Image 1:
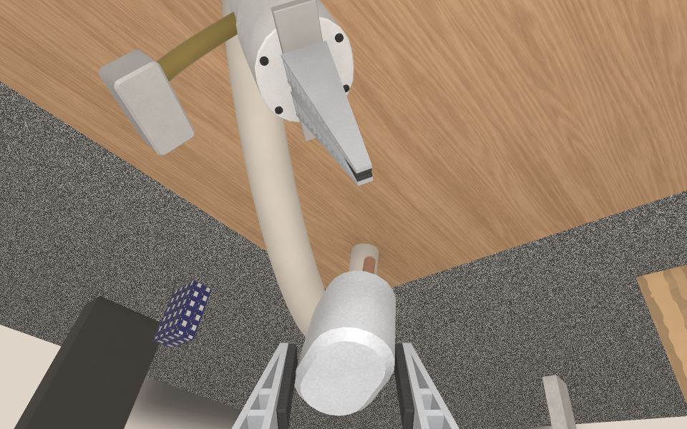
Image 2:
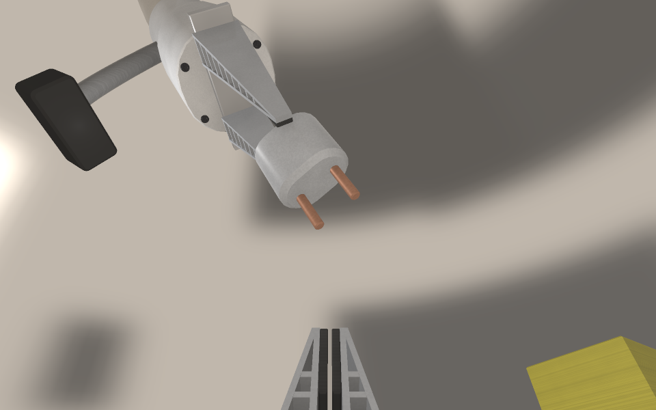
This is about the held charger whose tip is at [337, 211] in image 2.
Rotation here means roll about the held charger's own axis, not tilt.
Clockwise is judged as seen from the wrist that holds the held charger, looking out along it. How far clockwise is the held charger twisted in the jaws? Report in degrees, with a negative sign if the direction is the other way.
27
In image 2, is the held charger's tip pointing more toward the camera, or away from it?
Toward
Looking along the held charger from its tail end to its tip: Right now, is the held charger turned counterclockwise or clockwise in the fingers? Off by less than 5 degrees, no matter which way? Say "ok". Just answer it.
Clockwise
